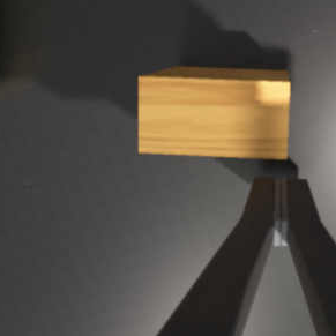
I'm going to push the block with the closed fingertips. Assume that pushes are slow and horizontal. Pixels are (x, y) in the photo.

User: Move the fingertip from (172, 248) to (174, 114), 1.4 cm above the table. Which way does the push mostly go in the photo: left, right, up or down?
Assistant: up

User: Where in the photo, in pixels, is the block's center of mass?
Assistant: (223, 105)

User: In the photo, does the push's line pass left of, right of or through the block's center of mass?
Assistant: Left of it

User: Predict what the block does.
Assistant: It slides, and turns clockwise by about 20° (seen from above).
